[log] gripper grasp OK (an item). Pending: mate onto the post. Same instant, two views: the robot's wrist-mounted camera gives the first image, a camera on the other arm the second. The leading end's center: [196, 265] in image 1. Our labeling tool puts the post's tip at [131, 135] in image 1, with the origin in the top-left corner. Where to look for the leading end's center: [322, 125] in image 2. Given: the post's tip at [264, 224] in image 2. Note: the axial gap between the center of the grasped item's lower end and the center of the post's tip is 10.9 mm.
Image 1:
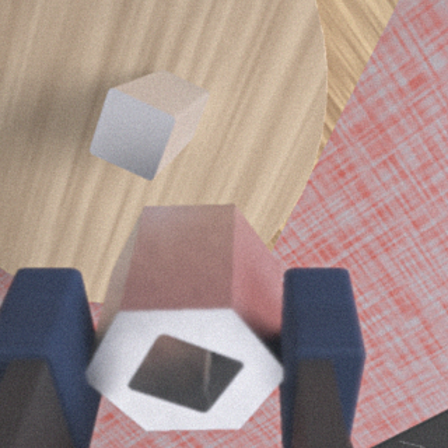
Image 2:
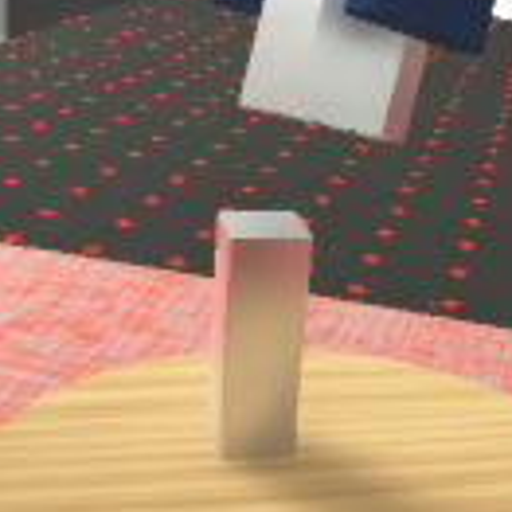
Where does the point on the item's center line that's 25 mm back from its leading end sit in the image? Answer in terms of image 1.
[185, 374]
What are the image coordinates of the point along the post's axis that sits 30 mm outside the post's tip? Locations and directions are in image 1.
[69, 177]
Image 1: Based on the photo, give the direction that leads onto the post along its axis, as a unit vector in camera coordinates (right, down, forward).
[0.10, -0.42, 0.90]
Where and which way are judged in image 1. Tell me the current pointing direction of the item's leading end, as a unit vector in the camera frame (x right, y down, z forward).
[0.00, -0.65, 0.76]
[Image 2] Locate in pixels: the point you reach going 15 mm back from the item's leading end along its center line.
[343, 40]
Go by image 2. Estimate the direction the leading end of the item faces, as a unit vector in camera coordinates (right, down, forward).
[-0.24, 0.96, 0.17]
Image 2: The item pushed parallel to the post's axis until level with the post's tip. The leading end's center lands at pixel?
[316, 187]
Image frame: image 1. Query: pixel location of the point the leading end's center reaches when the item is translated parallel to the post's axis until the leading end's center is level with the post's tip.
[206, 243]
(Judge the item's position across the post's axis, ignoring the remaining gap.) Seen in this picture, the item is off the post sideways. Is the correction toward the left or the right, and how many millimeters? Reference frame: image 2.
Toward the left, 7.9 mm
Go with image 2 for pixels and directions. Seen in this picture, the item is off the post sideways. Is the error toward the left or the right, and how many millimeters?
Toward the right, 7.9 mm
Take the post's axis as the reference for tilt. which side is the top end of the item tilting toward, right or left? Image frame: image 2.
right
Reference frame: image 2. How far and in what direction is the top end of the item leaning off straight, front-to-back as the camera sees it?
14.3° away from the camera
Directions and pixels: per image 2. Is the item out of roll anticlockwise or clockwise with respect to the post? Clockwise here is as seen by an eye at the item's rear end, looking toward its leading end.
Clockwise
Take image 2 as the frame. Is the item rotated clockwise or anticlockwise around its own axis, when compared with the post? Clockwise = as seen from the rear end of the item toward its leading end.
Clockwise
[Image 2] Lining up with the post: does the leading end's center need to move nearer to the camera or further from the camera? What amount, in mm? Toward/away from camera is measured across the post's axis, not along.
Nearer, 22.6 mm
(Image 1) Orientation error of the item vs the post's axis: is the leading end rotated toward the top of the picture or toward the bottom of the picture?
Up
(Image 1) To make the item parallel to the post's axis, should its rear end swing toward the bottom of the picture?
No
